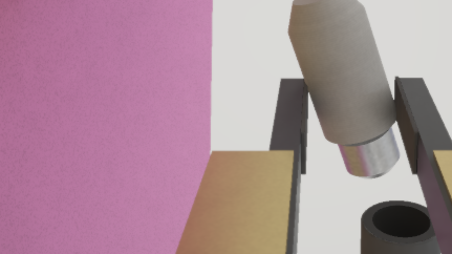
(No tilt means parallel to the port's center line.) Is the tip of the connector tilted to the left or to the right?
The tip is tilted to the right.
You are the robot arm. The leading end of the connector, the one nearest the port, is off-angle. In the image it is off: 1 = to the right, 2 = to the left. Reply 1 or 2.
1
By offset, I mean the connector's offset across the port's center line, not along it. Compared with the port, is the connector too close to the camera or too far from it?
Too far
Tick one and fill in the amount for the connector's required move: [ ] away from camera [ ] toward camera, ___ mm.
Toward camera, 4.0 mm
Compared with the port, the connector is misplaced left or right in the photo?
Left
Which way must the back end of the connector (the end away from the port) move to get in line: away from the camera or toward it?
Away from the camera
